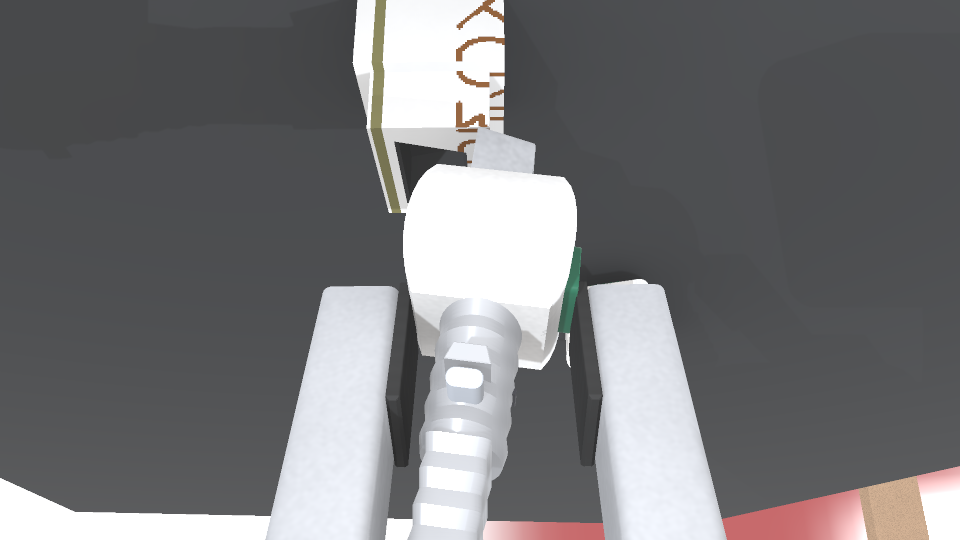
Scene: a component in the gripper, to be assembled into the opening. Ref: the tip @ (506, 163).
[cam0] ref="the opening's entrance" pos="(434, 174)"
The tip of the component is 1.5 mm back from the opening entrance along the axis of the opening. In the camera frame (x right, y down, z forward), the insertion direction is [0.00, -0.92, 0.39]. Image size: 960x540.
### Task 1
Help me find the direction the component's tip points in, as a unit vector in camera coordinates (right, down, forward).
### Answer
[0.14, -0.86, 0.50]
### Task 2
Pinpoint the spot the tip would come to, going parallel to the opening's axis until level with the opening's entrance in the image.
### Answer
(506, 153)
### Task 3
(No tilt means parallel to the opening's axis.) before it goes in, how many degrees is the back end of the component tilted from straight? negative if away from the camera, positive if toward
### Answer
+7°
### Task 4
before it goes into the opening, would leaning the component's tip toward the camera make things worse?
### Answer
no
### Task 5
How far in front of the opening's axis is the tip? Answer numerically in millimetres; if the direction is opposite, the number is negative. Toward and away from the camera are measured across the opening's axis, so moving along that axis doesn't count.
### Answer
6
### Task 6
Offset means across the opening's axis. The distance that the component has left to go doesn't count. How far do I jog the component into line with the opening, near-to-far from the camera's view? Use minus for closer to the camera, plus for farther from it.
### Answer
+6 mm
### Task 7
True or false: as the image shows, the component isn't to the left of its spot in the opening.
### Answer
True
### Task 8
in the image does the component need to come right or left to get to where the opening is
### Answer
left
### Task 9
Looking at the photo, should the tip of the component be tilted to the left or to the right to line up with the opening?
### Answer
To the left.
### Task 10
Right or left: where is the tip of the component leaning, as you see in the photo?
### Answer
right
